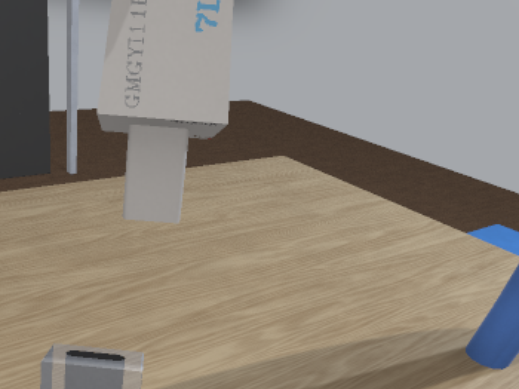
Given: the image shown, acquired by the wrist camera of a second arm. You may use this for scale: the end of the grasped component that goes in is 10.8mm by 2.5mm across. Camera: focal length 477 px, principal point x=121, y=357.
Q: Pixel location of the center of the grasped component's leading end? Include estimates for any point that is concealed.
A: x=151, y=221

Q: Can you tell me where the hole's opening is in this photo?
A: x=95, y=355

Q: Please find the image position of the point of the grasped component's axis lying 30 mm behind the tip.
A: x=167, y=36

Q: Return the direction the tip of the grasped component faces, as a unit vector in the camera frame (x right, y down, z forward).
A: [-0.07, 0.95, 0.30]

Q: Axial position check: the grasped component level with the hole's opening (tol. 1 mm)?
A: no

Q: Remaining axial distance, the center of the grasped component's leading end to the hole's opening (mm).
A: 27.5 mm

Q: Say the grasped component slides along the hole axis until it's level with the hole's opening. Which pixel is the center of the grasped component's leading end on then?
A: x=137, y=359

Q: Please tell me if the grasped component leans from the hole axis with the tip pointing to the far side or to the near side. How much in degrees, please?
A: near side, 1.2°

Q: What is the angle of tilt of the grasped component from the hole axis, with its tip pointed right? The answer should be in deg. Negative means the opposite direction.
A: 0.6

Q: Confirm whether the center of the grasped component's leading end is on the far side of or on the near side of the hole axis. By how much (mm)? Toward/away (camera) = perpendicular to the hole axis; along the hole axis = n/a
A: near side, 0.5 mm
